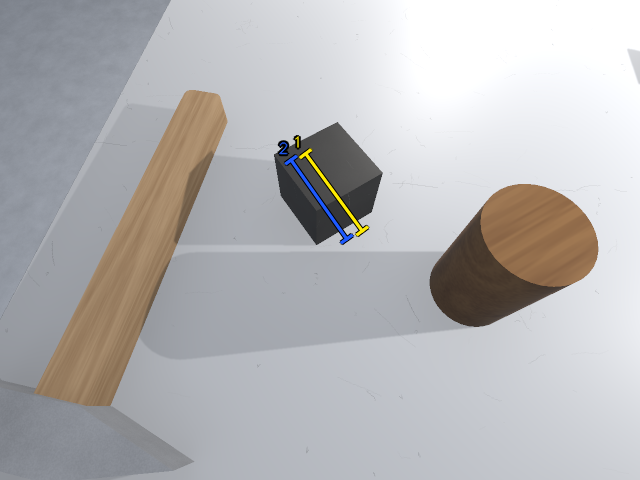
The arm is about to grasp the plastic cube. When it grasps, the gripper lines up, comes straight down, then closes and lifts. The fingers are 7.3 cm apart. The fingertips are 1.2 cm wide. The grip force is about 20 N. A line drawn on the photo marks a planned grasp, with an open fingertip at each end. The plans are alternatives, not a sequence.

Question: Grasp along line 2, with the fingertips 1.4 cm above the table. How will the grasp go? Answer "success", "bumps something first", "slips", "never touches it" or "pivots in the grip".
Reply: success

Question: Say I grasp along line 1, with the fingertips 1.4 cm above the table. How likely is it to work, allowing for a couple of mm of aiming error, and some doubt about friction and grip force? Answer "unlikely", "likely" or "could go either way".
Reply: likely
